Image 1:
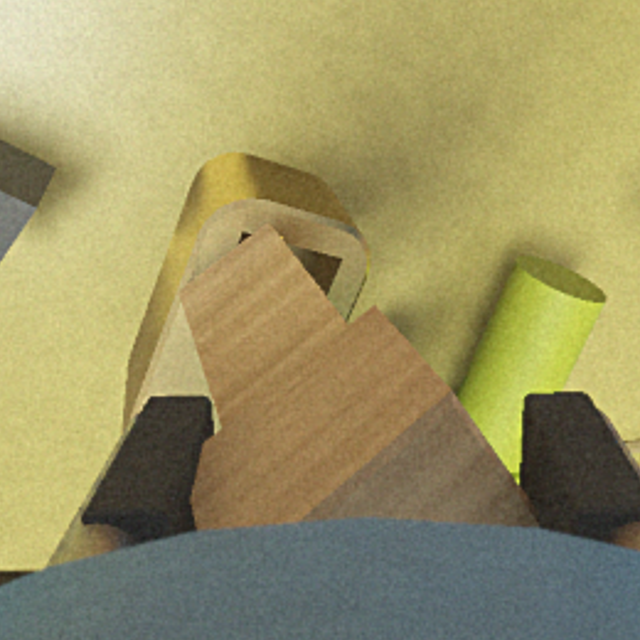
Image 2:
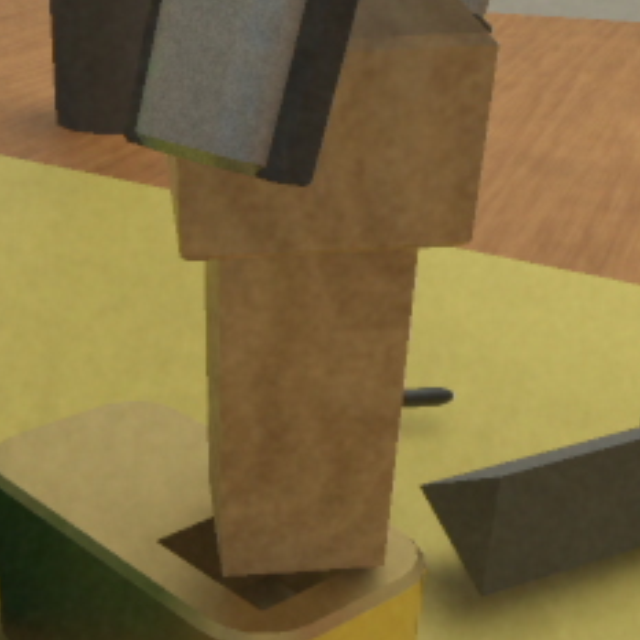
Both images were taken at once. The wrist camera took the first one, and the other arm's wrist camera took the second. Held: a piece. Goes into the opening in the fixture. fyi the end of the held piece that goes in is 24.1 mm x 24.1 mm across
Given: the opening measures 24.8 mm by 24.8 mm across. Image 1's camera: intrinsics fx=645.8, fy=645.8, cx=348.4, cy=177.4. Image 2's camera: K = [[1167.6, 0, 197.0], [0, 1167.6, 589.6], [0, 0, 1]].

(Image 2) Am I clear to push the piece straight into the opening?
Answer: Not yet. Tilt the piece's tail end 7.4 deg to the far side, pivoting on its tip. Twist it 35.4 deg counterclockwise, as seen from its tail end. Shift the piece 4 mm left and 4 mm to the near side. Then push it straight in.

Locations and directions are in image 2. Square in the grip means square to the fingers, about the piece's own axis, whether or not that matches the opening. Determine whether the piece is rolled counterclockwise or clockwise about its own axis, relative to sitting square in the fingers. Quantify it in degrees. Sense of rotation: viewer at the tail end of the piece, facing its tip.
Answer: counterclockwise, 30.9 deg

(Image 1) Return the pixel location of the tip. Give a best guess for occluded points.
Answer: (254, 291)

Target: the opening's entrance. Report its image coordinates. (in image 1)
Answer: (275, 292)

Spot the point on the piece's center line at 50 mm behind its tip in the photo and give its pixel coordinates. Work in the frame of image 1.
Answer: (333, 432)

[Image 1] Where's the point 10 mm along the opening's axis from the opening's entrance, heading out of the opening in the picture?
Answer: (282, 315)

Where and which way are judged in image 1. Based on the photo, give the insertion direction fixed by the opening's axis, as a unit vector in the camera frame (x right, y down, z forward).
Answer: [-0.26, -0.33, 0.91]

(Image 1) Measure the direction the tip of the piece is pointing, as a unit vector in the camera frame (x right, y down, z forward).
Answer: [-0.38, -0.29, 0.88]

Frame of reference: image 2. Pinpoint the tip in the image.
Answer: (292, 524)

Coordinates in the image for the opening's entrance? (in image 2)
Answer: (267, 546)

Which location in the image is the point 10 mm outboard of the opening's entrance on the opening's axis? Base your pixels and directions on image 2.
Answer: (269, 490)

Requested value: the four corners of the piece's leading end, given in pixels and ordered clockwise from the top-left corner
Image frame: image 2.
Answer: (213, 485), (351, 476), (378, 566), (226, 576)

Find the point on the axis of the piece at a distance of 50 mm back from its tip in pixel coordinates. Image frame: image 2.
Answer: (304, 216)

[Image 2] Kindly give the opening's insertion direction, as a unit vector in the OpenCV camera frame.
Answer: [0.00, 0.83, 0.56]

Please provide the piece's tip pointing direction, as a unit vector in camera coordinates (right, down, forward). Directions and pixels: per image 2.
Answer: [0.02, 0.75, 0.66]

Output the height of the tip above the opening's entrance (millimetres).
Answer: 2 mm

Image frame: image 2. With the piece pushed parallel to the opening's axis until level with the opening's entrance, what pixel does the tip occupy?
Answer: (291, 535)

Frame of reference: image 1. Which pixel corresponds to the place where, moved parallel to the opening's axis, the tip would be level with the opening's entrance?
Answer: (253, 287)
